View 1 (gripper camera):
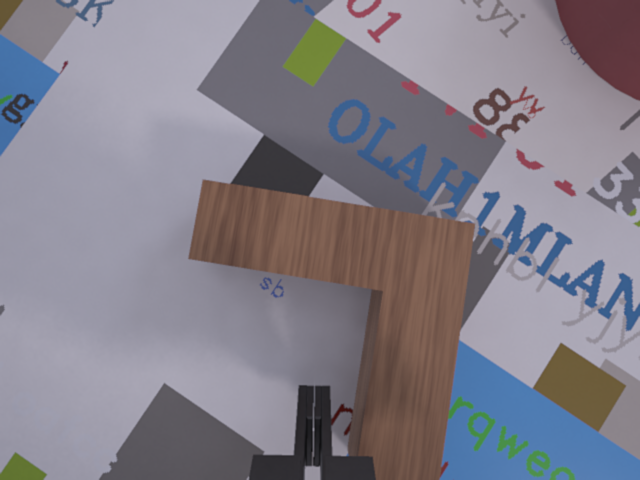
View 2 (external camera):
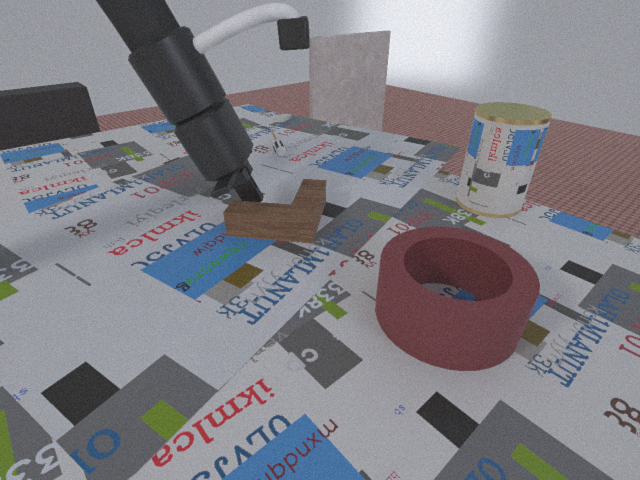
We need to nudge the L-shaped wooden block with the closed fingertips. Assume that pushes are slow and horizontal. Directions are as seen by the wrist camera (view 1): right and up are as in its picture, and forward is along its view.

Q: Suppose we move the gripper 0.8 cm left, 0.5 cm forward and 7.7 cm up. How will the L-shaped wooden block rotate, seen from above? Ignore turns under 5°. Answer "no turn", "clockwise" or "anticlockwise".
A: clockwise

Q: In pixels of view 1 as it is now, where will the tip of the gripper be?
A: (293, 191)

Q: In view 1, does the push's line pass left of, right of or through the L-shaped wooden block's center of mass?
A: Left of it

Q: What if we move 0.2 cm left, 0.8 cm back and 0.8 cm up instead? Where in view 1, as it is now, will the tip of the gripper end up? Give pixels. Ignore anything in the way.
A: (308, 394)

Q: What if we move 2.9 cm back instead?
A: (312, 450)

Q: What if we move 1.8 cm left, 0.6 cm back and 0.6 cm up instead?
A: (260, 398)
